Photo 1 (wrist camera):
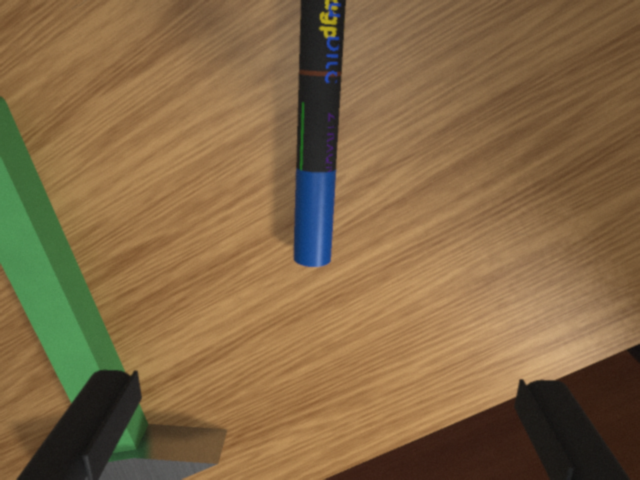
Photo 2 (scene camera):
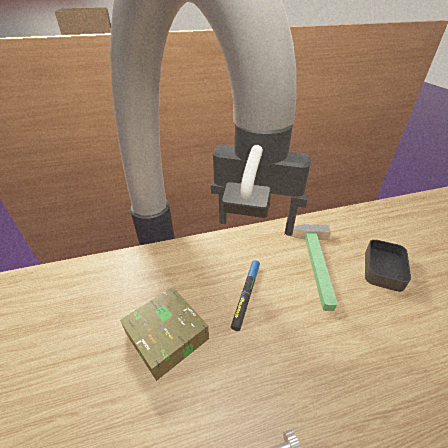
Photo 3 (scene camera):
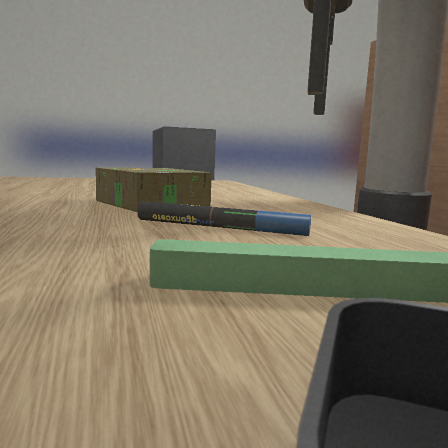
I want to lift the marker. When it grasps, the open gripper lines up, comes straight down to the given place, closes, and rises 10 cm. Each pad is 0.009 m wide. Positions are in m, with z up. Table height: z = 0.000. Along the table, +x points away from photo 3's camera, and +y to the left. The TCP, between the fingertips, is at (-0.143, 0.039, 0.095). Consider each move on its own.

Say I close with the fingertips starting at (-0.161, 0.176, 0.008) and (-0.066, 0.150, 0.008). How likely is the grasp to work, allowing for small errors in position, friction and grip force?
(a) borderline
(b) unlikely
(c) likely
c

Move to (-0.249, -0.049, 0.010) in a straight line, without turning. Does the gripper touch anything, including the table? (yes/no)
yes

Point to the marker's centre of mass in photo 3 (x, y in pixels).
(221, 217)

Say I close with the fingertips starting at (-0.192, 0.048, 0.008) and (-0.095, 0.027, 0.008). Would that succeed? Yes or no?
Yes

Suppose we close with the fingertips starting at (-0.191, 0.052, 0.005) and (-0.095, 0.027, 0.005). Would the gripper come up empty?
No

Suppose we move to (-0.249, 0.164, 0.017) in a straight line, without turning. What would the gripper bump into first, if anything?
Nothing
